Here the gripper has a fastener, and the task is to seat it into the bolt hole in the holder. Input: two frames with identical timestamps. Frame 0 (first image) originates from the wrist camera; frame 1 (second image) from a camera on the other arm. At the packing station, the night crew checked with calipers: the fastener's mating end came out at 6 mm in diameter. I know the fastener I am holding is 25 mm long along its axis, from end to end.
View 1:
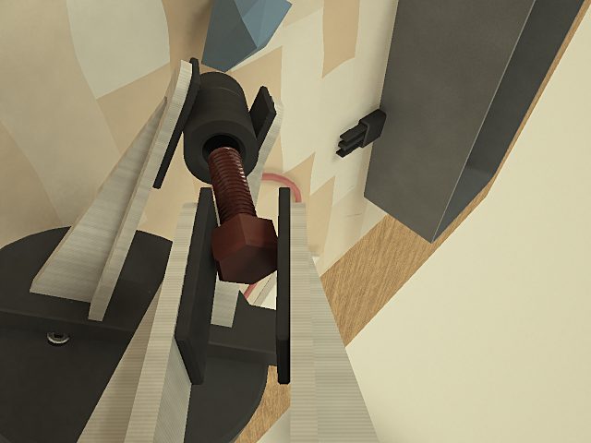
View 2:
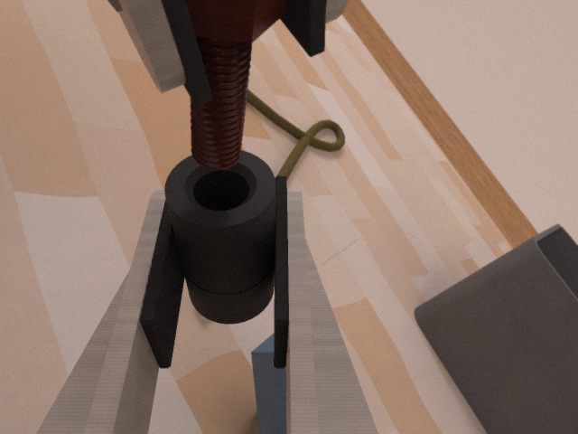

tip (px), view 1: [224, 159]
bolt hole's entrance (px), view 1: [221, 154]
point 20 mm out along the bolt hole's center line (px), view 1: [230, 219]
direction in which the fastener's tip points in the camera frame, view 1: [-0.25, -0.71, 0.66]
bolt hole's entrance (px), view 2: [220, 184]
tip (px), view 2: [216, 153]
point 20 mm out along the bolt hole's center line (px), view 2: [204, 33]
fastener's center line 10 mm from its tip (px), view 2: [219, 88]
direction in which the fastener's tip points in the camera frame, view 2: [-0.16, 0.56, 0.81]
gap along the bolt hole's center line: 4.1 mm
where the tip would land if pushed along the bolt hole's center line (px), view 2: [218, 177]
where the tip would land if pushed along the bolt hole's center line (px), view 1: [222, 148]
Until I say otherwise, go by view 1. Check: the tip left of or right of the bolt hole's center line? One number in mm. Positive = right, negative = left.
0.3
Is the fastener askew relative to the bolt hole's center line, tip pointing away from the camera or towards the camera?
towards
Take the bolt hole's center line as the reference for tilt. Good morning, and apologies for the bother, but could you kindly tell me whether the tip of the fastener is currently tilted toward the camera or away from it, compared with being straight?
Toward
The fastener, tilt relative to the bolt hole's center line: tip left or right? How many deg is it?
3° left
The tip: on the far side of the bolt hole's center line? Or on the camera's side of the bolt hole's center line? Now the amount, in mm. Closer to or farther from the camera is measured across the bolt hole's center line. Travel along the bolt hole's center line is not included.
1.3 mm to the camera's side
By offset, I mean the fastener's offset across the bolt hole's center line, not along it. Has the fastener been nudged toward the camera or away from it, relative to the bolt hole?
Toward it
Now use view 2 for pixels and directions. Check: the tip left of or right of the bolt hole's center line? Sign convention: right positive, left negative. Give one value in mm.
-0.1
